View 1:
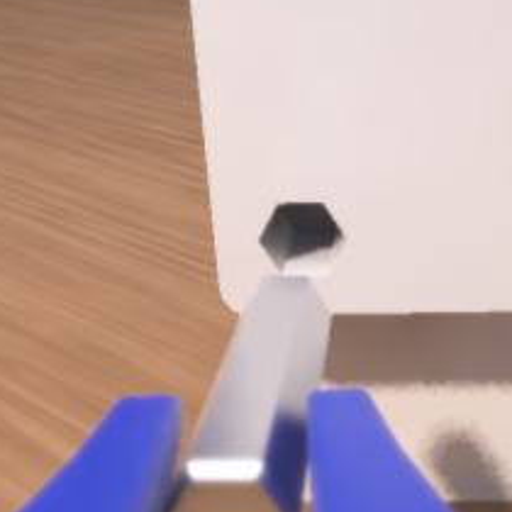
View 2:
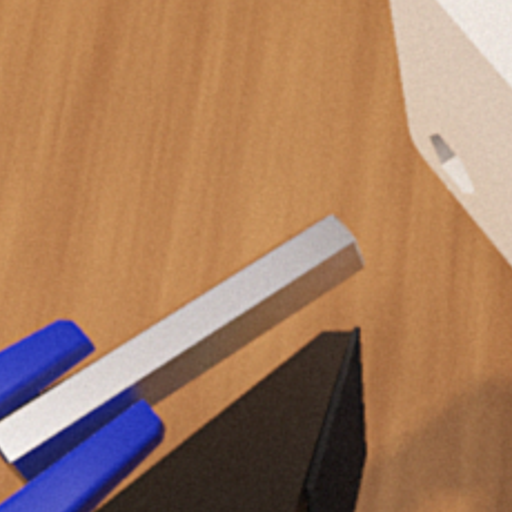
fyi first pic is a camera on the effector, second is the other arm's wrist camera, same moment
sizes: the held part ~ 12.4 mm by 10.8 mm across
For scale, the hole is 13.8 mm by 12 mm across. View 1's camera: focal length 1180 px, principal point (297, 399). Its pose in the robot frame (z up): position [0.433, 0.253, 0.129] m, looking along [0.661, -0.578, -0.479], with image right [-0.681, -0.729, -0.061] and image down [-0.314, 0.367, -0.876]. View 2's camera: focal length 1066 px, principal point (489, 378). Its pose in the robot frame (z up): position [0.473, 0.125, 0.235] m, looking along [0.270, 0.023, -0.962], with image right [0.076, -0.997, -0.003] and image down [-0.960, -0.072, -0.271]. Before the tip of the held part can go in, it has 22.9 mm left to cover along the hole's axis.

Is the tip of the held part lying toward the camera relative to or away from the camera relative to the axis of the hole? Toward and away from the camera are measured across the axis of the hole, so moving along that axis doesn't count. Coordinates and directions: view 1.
away

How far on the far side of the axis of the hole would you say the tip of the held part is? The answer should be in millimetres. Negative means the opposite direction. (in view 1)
1.7

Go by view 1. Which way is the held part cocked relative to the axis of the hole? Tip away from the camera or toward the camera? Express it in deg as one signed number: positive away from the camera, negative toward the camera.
9

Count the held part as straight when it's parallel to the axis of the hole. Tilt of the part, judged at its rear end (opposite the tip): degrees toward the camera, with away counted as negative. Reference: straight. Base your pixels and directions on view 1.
9°
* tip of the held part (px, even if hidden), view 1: (286, 312)
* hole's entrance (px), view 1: (302, 239)
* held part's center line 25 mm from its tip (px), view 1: (270, 371)
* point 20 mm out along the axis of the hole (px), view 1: (289, 292)
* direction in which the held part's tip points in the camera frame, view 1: [0.07, -0.35, 0.94]
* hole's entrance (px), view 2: (451, 164)
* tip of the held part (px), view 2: (346, 239)
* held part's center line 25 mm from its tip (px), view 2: (225, 317)
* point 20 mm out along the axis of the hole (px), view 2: (359, 227)
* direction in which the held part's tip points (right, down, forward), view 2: [0.77, -0.56, 0.31]
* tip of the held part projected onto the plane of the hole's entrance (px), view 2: (451, 167)
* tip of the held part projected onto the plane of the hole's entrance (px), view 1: (302, 250)

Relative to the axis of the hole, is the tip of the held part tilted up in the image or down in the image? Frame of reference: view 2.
down

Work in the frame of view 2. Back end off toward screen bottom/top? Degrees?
Toward screen top, 2°
